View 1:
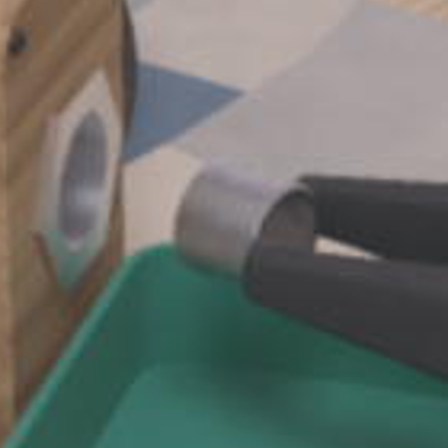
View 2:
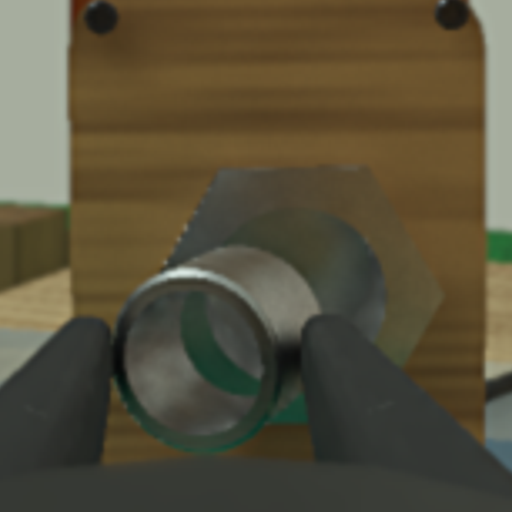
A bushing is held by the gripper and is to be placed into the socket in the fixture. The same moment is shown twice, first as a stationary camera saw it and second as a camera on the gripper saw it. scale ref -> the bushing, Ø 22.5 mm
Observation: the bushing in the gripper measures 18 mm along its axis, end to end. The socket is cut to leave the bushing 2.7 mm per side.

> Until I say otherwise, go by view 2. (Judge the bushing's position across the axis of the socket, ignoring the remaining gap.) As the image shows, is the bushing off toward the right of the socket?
No

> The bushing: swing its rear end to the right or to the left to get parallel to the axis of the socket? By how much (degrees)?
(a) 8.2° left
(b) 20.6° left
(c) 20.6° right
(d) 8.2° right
c

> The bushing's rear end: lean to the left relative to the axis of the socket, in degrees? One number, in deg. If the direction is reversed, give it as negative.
+20.6

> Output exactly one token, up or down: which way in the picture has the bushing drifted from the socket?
up

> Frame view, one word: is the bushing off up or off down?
up
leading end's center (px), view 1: [210, 214]
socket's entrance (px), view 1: [83, 180]
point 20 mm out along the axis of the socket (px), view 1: [180, 195]
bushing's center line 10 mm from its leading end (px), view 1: [251, 229]
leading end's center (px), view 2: [242, 330]
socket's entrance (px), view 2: [295, 297]
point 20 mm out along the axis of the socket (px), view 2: [305, 328]
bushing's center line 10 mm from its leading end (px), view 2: [216, 347]
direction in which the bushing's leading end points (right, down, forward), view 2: [0.35, -0.06, 0.93]
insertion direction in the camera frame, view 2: [0.00, -0.07, 1.00]
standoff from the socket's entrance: 29.2 mm
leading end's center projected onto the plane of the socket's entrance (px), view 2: [236, 284]
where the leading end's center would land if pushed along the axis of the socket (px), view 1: [67, 192]

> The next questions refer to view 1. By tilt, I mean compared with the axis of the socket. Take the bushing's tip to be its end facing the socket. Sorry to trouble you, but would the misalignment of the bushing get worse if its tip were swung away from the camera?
Yes

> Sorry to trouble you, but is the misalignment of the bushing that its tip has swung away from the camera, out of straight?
Yes

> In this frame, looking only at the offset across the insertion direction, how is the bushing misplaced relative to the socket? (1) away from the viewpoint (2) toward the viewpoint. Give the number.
2

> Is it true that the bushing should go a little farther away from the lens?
Yes

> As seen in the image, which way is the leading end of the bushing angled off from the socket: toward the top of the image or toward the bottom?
top

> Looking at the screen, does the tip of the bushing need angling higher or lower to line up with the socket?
Lower
